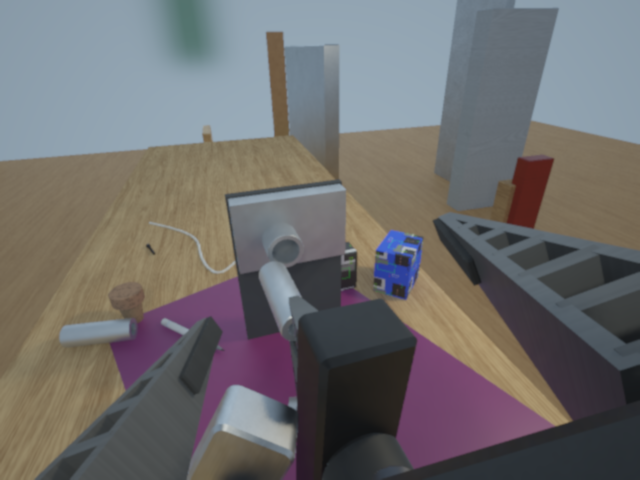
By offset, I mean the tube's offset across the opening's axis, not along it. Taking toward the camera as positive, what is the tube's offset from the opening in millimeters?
-7.5 mm
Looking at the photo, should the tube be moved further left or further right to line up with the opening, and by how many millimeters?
Further right, 19.0 mm
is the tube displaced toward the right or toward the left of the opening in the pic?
toward the left
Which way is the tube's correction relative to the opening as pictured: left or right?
Right
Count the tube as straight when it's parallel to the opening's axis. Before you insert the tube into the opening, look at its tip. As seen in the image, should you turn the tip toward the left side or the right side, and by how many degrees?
The right side, 2 degrees
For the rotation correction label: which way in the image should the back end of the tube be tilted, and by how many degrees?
Left, 2°
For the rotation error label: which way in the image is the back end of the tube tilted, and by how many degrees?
Right, 2°
